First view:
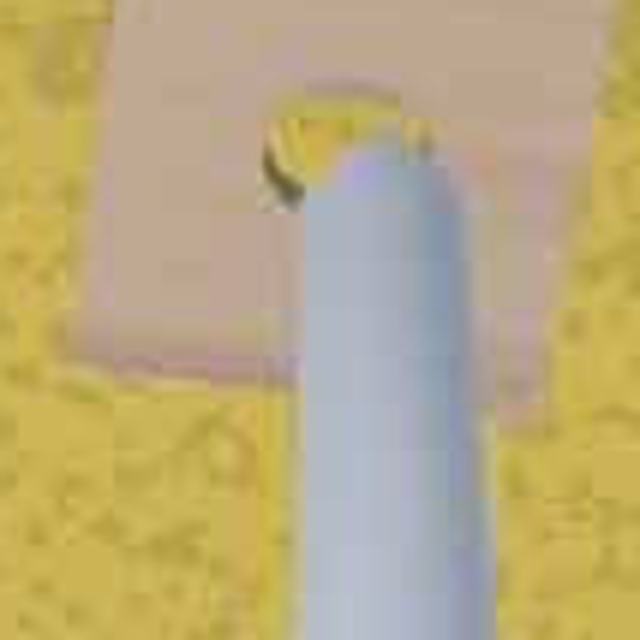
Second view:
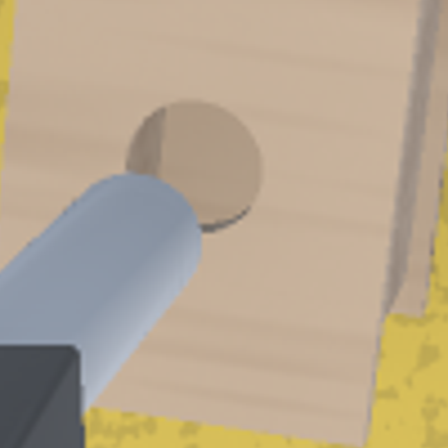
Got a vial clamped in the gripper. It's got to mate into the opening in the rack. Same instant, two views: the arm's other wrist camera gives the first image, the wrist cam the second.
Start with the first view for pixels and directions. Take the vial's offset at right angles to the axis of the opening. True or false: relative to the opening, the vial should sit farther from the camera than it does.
True
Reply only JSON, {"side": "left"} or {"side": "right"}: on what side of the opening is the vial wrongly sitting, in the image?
{"side": "right"}
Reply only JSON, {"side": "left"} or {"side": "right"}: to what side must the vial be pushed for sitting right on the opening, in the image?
{"side": "left"}
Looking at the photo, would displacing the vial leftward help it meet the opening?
Yes
